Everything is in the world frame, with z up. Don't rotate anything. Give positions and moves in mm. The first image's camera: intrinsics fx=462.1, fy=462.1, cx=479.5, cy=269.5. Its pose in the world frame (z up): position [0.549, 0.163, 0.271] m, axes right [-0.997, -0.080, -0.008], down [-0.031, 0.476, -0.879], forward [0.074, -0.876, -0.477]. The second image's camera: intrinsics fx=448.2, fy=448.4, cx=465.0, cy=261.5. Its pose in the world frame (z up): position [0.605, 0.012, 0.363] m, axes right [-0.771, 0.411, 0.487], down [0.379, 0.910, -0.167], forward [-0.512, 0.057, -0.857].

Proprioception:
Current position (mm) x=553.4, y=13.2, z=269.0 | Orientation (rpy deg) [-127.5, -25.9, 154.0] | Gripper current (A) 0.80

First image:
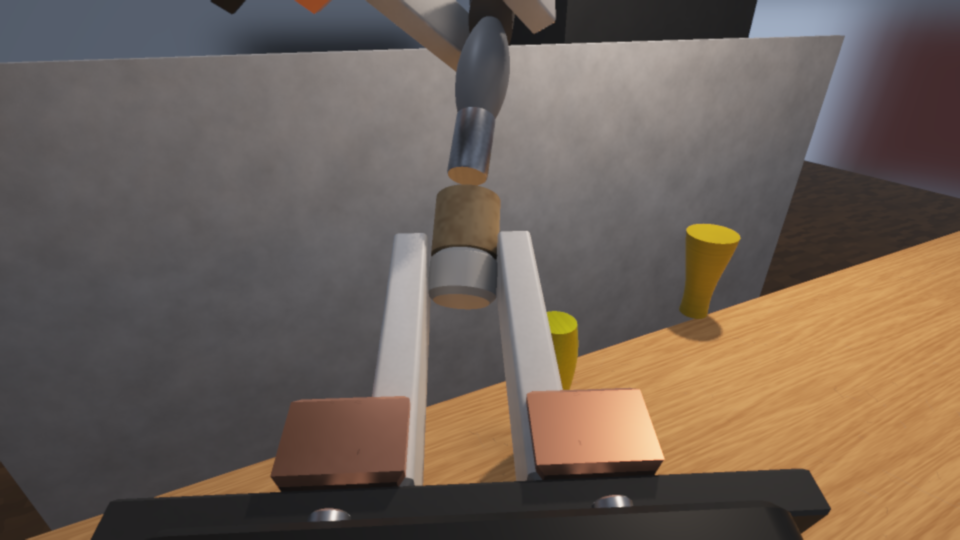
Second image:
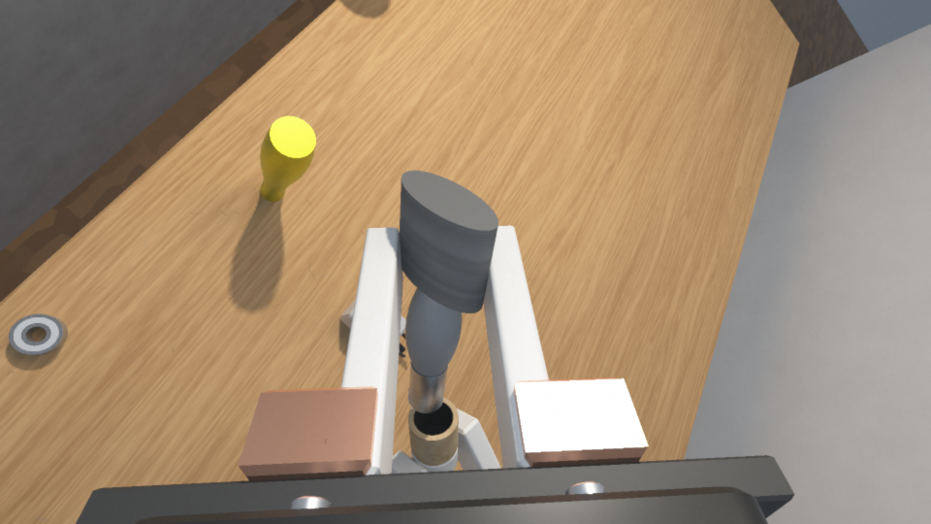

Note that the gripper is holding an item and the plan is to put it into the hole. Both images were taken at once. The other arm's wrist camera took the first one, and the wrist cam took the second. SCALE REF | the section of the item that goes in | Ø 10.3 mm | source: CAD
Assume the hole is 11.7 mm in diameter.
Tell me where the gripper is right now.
x=553.4, y=13.2, z=269.0
